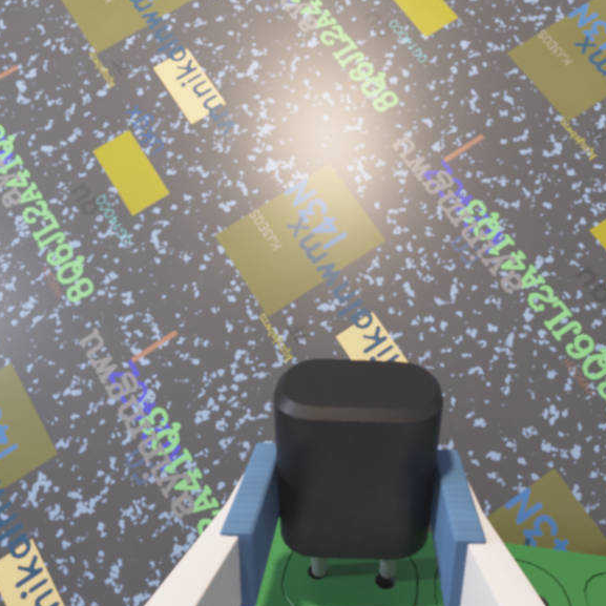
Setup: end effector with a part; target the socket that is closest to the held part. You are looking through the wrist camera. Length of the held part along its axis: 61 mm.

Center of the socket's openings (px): (351, 575)
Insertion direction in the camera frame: [-0.09, 0.94, 0.34]
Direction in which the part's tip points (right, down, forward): [-0.04, 0.91, 0.42]
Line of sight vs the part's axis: 39.6 deg
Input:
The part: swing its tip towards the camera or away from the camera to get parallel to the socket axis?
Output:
Towards
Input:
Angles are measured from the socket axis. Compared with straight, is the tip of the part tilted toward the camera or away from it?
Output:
The tip is tilted 4.5° away from the camera.
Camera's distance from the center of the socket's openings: 15.3 cm
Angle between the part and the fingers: 83.3 deg
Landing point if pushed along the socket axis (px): (353, 574)
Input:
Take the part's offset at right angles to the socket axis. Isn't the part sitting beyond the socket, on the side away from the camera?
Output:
Yes
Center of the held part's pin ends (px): (353, 572)
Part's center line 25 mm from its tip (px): (355, 503)
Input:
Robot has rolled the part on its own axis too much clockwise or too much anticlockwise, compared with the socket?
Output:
anticlockwise
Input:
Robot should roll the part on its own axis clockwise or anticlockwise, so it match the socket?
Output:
clockwise
